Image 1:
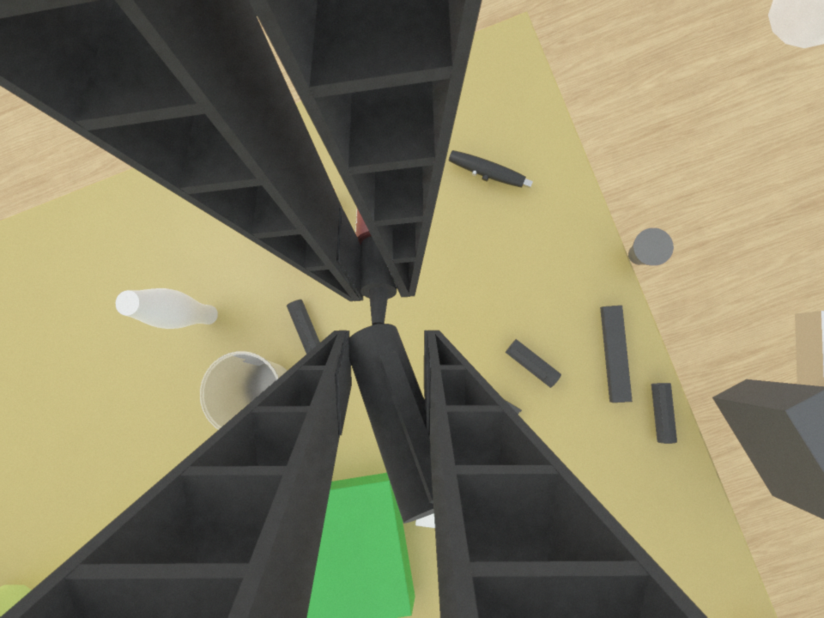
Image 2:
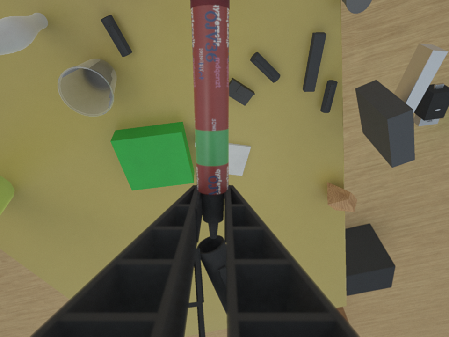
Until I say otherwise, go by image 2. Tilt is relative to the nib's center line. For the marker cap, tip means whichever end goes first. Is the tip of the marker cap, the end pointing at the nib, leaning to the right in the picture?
No
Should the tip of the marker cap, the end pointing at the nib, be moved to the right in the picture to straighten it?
Yes
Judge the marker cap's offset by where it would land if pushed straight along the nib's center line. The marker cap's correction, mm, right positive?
1.8 mm
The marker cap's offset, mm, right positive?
-1.8 mm
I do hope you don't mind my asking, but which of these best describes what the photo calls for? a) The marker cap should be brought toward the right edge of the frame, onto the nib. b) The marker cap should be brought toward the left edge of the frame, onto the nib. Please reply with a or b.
a
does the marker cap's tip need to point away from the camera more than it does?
yes
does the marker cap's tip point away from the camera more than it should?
no
